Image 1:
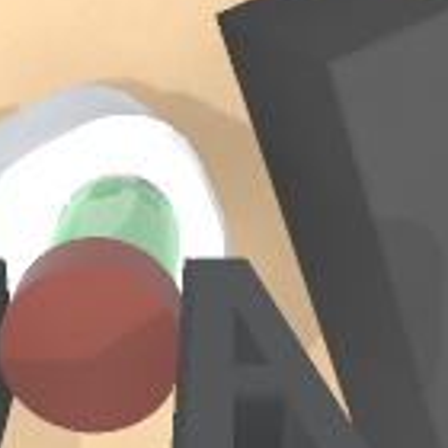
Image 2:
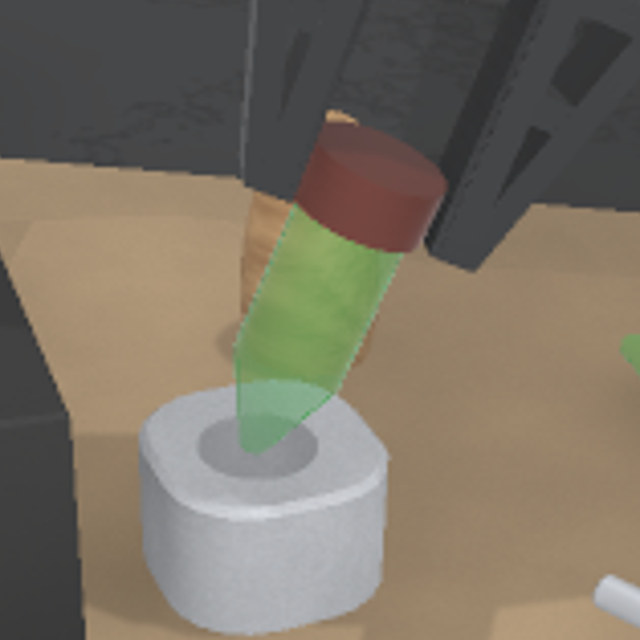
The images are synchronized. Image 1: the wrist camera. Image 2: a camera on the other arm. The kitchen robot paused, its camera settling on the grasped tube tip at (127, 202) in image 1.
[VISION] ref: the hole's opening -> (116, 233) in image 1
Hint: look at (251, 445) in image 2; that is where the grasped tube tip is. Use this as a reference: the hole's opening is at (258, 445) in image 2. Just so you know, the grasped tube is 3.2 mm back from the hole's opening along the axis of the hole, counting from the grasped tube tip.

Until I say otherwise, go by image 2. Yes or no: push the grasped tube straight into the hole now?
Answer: No. Swing the grasped tube's back end 20 deg to the left, pivoting on its tip. Shift the grasped tube 0.8 mm to the right and 5.0 mm further from the camera. Then guide it straight in.
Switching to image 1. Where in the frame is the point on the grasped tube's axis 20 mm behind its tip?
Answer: (112, 264)
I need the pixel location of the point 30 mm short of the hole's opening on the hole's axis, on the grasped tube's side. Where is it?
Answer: (193, 325)
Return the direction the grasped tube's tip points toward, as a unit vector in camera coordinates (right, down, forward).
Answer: [0.00, -0.37, 0.93]
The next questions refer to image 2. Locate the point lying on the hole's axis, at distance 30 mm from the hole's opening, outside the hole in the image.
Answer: (259, 231)
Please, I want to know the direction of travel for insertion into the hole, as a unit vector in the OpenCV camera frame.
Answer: [-0.07, 0.82, 0.57]
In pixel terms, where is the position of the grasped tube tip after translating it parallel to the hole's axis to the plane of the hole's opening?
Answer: (251, 467)
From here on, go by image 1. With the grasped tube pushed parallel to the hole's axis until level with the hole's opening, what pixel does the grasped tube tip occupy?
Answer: (120, 195)
